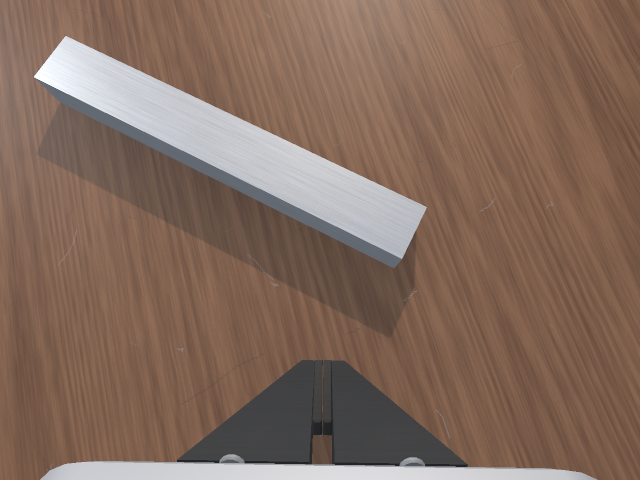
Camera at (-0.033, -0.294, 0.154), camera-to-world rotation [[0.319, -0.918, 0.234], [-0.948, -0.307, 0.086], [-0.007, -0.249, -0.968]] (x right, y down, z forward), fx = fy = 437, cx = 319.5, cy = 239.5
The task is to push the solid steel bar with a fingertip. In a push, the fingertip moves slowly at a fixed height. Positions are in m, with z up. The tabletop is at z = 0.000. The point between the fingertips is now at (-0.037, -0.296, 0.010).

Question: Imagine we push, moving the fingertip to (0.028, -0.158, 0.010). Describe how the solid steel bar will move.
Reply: It slides along with almost no turn.

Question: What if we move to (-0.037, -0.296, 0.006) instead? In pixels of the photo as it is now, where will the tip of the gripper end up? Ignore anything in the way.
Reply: (323, 365)

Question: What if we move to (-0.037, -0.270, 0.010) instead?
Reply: (246, 339)
